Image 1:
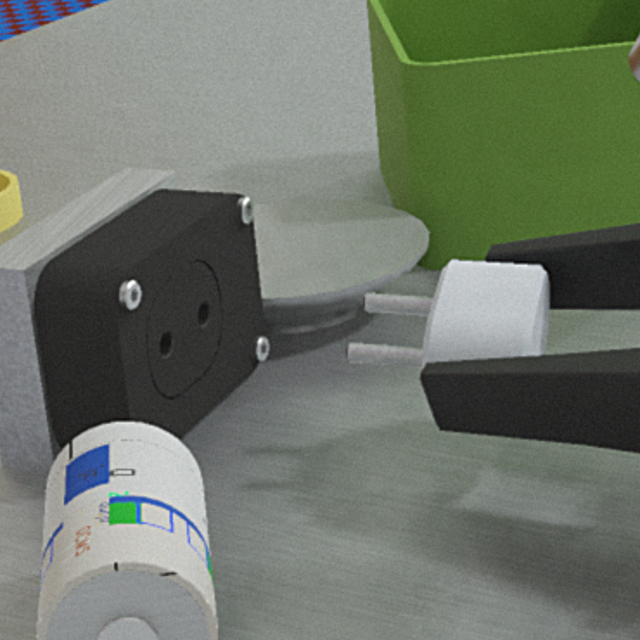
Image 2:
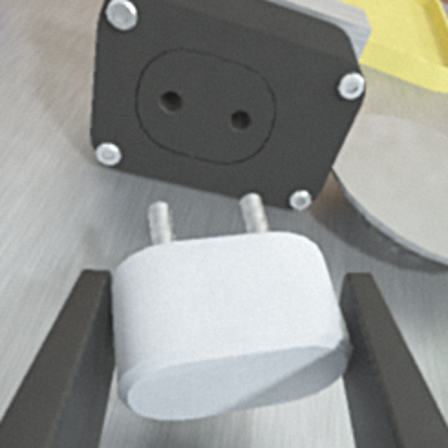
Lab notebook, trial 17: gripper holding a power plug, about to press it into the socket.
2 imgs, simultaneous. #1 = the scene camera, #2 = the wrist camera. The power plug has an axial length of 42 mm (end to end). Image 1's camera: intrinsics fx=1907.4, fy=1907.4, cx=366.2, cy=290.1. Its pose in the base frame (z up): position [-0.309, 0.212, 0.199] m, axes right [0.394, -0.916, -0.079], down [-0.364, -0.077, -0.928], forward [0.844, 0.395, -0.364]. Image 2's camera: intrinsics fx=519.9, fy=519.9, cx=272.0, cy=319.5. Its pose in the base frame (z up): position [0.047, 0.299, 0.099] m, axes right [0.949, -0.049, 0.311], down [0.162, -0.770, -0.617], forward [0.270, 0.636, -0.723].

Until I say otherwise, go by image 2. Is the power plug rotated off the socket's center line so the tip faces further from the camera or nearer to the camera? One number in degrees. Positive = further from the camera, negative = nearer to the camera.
-5

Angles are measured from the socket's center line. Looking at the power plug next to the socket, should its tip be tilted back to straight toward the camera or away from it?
Its tip should be tilted back away from the camera.

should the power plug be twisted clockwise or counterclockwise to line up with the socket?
clockwise

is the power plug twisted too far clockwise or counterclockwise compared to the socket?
counterclockwise

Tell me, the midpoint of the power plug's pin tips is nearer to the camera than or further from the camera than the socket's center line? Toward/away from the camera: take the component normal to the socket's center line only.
nearer

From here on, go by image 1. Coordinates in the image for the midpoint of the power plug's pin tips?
[356, 326]

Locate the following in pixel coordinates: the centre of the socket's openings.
[185, 329]

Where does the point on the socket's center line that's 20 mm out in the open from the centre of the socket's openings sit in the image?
[259, 336]

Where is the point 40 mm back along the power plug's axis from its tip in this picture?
[528, 339]

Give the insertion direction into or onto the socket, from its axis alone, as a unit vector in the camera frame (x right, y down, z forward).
[-0.92, -0.08, 0.39]

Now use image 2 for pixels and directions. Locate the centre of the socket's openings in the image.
[206, 112]

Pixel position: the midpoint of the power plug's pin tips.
[205, 204]

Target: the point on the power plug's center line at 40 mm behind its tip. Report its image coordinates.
[238, 372]

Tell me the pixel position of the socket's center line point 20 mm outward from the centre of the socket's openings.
[203, 153]

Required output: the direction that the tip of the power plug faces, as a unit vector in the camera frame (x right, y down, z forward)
[-0.21, -0.82, 0.53]

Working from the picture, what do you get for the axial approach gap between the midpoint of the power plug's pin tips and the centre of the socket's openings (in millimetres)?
45.4 mm

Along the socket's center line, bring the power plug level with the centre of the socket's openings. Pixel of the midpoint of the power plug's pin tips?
[211, 96]

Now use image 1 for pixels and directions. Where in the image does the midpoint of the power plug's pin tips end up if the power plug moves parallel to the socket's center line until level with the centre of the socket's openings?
[184, 310]
